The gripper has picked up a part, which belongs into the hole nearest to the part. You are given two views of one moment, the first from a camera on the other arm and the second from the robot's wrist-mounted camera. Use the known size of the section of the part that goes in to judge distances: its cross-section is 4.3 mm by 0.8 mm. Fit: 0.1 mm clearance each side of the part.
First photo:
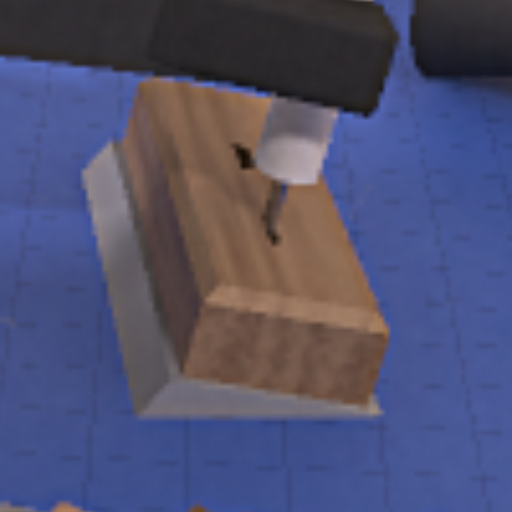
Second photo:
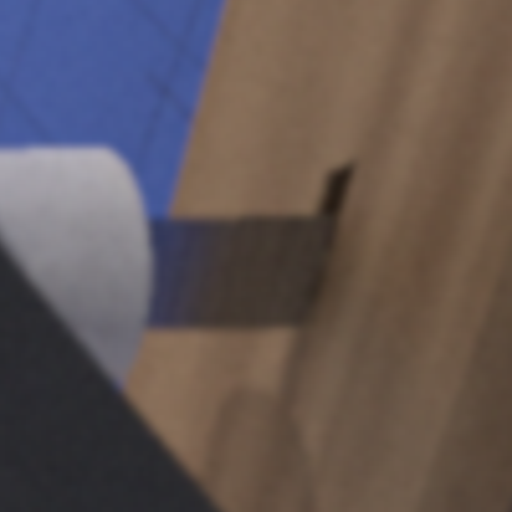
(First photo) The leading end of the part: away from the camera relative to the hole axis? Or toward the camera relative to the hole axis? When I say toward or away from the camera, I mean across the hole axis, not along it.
away
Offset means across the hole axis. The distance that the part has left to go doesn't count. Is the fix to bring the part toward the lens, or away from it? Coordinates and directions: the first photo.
Toward the lens, 1 mm.
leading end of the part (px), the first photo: (268, 227)
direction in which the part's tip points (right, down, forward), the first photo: [-0.21, 0.91, 0.36]
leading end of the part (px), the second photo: (313, 264)
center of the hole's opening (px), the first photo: (273, 235)
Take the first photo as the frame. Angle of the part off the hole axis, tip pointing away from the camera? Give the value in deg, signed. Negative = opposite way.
-1
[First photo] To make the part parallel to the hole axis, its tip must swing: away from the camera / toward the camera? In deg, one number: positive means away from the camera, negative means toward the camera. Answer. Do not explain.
1
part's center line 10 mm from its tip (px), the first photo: (294, 140)
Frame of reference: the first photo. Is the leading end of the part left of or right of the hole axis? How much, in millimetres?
left, 1 mm
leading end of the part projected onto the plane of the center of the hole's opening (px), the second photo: (318, 264)
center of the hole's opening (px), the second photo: (323, 222)
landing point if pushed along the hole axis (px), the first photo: (267, 229)
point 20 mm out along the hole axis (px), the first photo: (321, 58)
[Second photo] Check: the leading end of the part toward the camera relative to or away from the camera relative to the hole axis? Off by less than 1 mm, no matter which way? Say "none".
none
